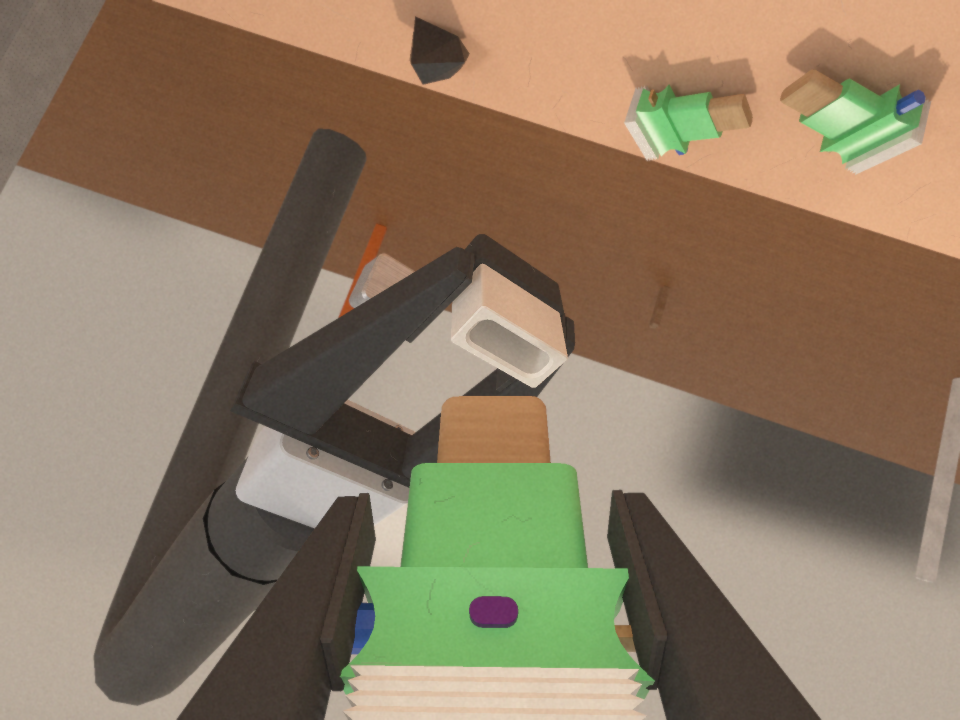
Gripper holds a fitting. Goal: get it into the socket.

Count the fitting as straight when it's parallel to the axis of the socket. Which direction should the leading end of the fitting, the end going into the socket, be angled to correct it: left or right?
left
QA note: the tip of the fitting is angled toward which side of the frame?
Right
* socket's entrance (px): [510, 350]
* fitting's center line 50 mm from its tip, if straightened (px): [501, 603]
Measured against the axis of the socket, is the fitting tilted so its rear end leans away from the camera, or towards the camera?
away
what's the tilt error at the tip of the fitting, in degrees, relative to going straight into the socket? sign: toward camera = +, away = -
+3°
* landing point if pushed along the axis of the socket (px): [490, 337]
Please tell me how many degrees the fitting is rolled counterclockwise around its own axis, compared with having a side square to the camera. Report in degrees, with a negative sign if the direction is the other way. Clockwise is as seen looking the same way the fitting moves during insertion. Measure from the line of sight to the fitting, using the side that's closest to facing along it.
0
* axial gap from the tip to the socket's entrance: 2.8 cm
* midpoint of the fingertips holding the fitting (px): [490, 514]
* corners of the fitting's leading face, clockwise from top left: [443, 396], [544, 396], [542, 420], [445, 420]
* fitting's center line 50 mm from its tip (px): [493, 609]
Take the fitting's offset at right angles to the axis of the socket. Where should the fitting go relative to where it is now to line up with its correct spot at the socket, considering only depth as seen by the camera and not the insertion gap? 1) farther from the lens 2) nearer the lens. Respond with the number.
1
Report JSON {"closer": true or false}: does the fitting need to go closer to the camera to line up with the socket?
{"closer": false}
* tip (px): [493, 408]
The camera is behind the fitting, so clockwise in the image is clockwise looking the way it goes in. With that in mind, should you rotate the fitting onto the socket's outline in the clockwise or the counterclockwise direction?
Rotate it in the clockwise direction.
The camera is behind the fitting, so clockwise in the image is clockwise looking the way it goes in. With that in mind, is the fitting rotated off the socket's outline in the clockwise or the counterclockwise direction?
It's rotated off in the counterclockwise direction.
